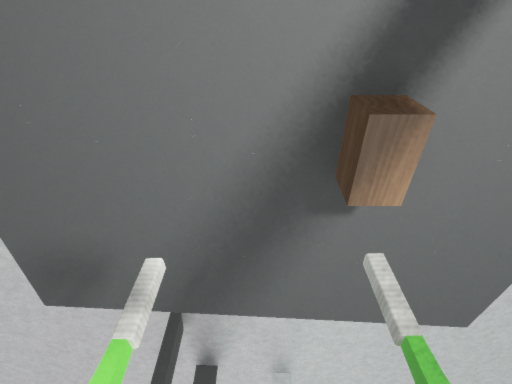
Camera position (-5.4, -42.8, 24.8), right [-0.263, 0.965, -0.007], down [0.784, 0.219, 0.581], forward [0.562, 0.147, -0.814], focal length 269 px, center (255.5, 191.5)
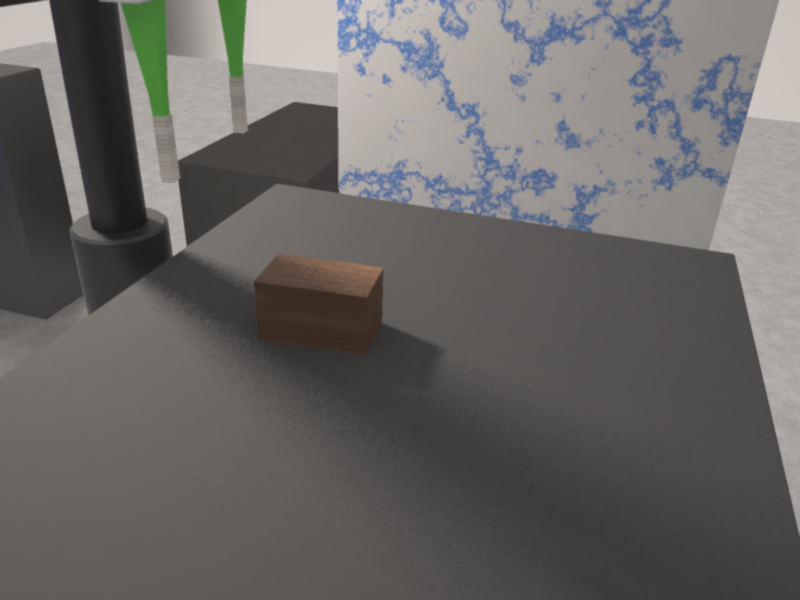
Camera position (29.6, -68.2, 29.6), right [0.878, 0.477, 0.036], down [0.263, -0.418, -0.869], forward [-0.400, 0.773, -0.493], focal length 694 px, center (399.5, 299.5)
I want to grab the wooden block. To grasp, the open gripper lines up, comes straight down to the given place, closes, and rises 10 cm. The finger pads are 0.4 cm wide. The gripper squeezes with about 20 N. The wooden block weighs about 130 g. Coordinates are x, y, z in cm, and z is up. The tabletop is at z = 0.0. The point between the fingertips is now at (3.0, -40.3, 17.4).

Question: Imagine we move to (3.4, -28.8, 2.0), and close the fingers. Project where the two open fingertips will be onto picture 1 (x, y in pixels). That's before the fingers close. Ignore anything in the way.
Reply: (332, 158) and (420, 155)

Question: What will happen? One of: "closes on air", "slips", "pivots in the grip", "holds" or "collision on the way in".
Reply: holds

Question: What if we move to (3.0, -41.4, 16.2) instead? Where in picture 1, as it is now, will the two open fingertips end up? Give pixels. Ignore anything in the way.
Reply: (147, 236) and (331, 232)
